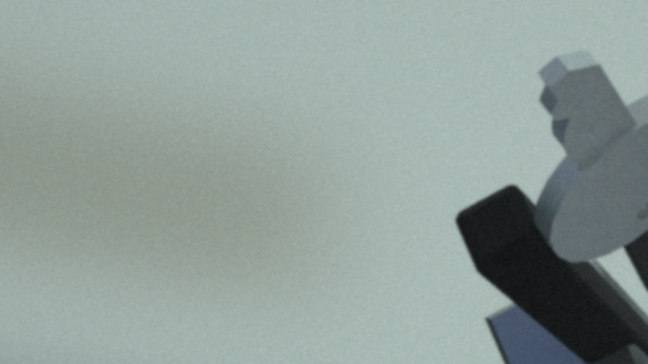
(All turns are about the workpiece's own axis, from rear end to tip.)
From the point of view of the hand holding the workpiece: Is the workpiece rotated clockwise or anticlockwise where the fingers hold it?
clockwise
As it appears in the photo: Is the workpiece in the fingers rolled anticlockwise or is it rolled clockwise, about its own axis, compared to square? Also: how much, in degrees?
13° anticlockwise
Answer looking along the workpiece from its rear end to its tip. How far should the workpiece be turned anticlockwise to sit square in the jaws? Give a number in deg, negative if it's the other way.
+13
